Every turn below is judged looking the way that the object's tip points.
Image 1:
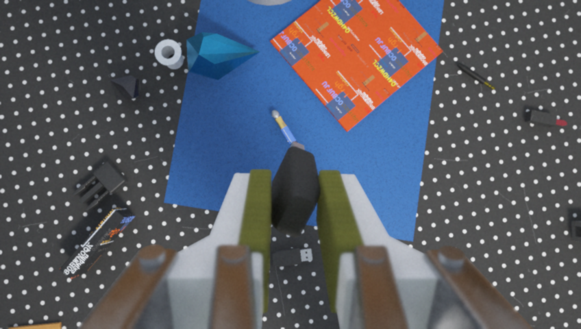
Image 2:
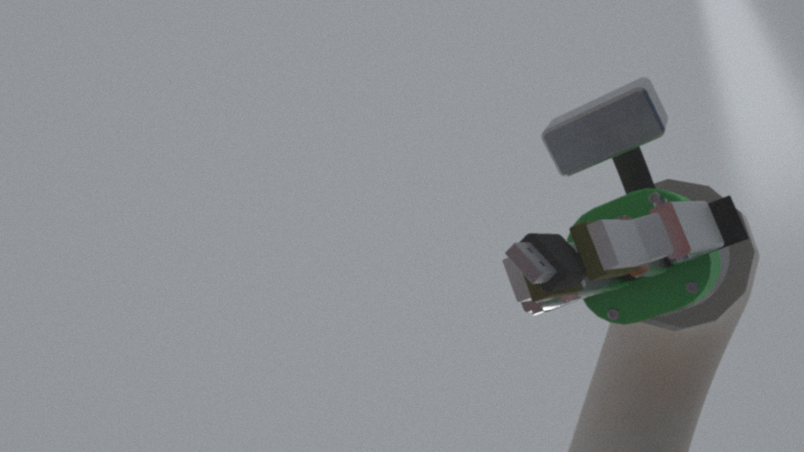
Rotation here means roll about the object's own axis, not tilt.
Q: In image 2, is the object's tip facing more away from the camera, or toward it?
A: Toward
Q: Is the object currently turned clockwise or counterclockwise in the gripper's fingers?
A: Clockwise
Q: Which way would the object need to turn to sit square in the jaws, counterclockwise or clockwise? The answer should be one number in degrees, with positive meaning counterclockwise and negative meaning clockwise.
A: 23
